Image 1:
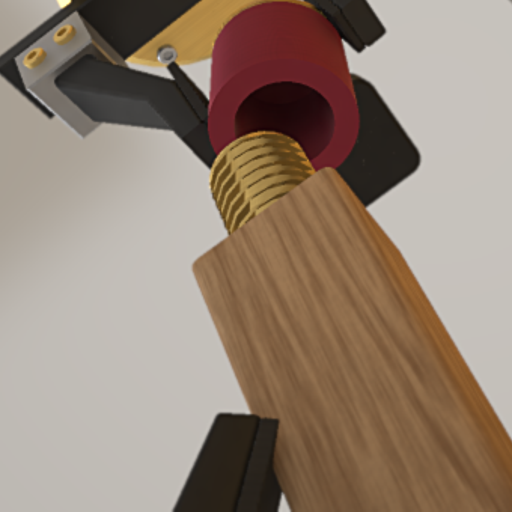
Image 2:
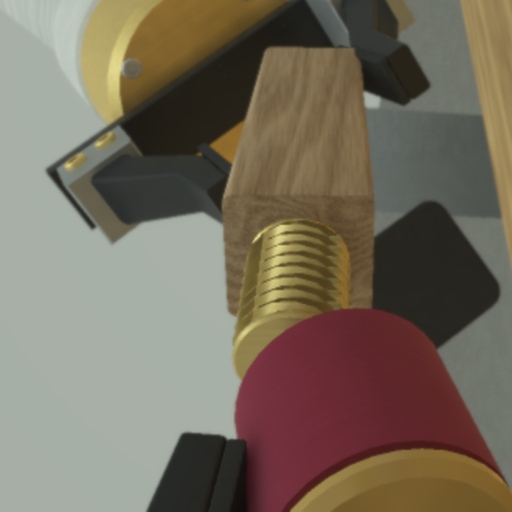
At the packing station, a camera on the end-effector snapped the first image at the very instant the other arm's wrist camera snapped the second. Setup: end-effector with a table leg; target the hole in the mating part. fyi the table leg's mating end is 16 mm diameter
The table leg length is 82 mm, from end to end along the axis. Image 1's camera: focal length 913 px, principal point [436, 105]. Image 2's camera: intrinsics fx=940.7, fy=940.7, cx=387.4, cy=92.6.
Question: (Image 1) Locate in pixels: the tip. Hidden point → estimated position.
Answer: [257, 172]

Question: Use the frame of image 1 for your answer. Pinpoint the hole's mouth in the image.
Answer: [284, 125]

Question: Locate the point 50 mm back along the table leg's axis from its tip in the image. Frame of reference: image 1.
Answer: [375, 406]

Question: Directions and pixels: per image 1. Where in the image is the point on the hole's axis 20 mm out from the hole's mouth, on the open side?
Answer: [290, 192]

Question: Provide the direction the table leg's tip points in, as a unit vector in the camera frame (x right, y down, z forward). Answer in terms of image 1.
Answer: [-0.42, -0.48, 0.77]

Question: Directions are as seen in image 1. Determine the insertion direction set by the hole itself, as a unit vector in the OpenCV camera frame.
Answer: [-0.19, -0.49, 0.85]

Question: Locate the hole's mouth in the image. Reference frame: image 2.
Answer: [343, 404]

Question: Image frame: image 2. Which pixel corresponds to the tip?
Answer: [290, 361]

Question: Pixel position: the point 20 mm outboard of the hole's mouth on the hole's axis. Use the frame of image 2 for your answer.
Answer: [314, 317]

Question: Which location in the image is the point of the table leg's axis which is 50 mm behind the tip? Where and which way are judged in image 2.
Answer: [306, 167]

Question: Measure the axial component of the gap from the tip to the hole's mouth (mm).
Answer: 13 mm

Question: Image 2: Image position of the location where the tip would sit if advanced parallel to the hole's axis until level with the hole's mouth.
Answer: [307, 425]

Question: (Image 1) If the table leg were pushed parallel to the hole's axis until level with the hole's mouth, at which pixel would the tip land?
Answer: [256, 128]

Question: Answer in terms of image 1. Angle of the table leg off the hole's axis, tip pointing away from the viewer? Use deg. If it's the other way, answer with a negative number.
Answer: -1

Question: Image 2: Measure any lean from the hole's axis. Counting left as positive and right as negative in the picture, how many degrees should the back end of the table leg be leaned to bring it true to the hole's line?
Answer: 13°

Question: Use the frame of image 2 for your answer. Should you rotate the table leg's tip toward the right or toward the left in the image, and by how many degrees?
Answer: Toward the right, 13°
